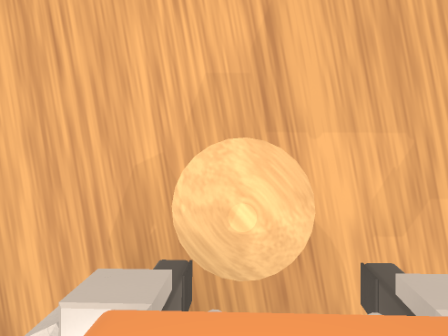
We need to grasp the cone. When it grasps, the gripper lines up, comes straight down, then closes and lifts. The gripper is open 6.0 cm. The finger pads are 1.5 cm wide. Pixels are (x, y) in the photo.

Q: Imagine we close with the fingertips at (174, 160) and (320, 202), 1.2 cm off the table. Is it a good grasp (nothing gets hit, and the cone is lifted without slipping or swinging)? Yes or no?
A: No
